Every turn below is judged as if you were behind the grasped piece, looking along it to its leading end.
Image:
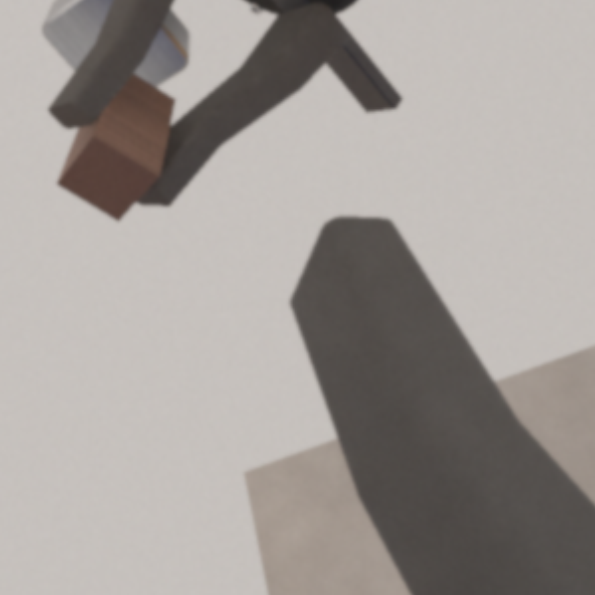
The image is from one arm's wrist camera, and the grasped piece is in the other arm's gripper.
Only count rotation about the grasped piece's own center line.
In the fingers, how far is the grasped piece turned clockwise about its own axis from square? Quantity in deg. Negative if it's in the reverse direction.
17

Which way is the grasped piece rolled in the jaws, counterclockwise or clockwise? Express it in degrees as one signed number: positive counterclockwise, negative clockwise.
-17

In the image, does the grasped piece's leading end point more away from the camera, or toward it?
toward
